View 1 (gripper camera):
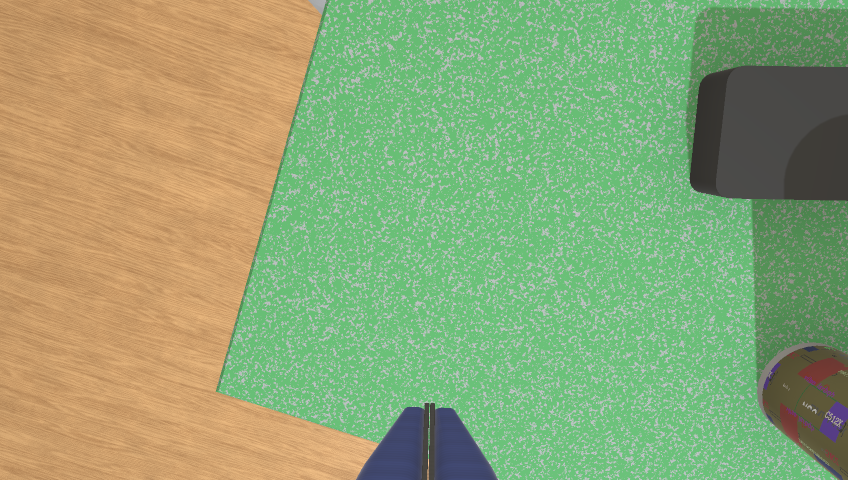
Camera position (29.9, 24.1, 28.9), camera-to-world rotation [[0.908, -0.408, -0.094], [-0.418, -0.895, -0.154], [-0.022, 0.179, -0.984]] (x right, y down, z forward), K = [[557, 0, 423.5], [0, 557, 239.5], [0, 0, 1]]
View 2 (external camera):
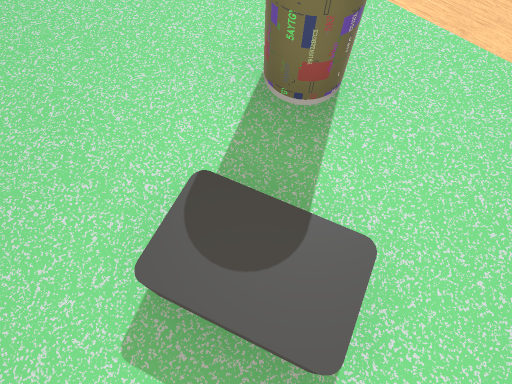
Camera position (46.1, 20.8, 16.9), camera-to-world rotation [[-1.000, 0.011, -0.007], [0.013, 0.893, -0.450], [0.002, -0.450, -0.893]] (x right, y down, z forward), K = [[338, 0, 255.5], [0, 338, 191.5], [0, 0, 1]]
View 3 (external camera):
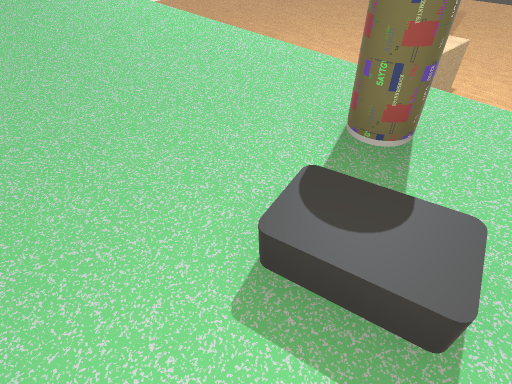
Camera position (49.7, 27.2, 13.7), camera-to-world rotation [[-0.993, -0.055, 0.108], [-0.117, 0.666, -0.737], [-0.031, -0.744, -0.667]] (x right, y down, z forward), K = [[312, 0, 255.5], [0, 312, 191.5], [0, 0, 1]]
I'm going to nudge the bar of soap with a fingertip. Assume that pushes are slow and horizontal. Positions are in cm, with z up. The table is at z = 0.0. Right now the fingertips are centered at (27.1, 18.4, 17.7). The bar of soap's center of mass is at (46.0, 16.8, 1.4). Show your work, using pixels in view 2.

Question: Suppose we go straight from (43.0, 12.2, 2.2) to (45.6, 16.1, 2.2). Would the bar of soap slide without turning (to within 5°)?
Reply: Center of mass: (257, 266)
Path: (315, 169) to (263, 246)
Looking along the push, its line passes 0.1 cm right of the center of mass.
That leaves almost no lever to turn it.
Answer: Yes
